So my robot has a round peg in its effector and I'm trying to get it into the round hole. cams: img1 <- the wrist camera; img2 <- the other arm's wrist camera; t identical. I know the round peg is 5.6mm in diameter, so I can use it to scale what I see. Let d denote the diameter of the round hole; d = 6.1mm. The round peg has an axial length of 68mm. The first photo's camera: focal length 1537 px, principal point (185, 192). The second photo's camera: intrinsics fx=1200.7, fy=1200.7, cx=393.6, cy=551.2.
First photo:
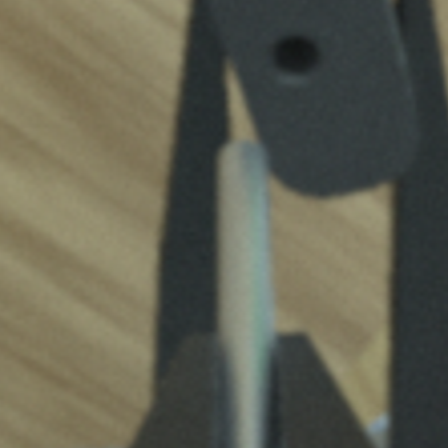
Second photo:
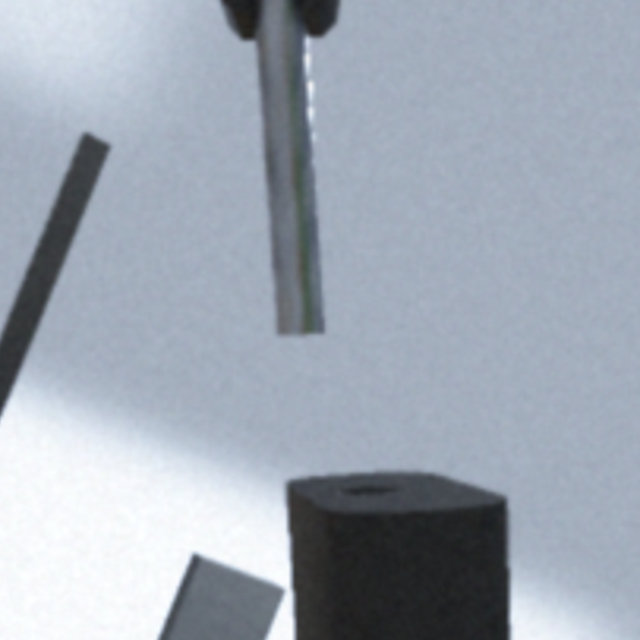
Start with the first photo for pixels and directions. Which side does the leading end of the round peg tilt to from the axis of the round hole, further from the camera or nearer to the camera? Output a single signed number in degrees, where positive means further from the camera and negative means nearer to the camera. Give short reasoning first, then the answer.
If it were straight, the round peg would be seen about 32° from end-on
It's seen about 36° from end-on
Its tail end leans 36 - 32 = 4° further from the camera, so its leading end points nearer to the camera
Answer: -4
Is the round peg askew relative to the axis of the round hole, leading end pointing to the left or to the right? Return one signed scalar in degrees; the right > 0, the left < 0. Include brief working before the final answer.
Leading end at (243, 159)
30 mm back along its center line: (247, 331)
If it were straight, that would be at (248, 318)
The difference has a component of 2.1 px to the left
At about 9.94 px/mm, that's 2.1 / 9.94 = 0.2 mm
Its tail end leans asin(0.2 / 30) = 0° that way
Answer: 0
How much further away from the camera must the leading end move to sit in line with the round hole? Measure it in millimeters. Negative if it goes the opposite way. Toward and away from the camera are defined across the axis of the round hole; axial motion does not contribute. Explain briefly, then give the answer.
The first photo: leading end at (243, 159), round hole at (294, 58)
The second photo: leading end at (300, 334), round hole at (367, 490)
Let g be the gap along the axis, d the offset away from the first photo's camera, and s the offset to the right in the first photo
s ≈ -6.9 mm
In the first photo it looks 11.2 mm out along the axis: 0.48 g + 0.88 d + 0.03 s = 11.2
In the second photo it looks 18.4 mm out along the axis: 0.99 g - 0.11 d = 18.4
Solving: g = 18.9 mm, d = 2.7 mm
Answer: -2.7
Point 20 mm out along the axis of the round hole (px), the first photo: (302, 141)
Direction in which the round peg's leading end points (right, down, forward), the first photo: [0.02, -0.60, 0.80]
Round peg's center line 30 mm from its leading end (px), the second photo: (282, 58)
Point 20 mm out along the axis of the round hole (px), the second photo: (360, 321)
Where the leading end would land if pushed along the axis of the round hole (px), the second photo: (309, 495)
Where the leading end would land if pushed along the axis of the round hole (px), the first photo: (241, 81)
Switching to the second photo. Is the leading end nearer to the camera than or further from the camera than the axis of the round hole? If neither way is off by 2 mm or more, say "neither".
Nearer
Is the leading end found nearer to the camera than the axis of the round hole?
Yes
